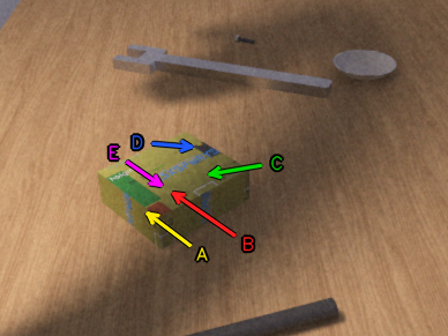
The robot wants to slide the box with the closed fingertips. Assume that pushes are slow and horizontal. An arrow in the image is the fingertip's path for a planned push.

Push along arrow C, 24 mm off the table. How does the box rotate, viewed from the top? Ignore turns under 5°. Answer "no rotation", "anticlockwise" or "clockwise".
no rotation
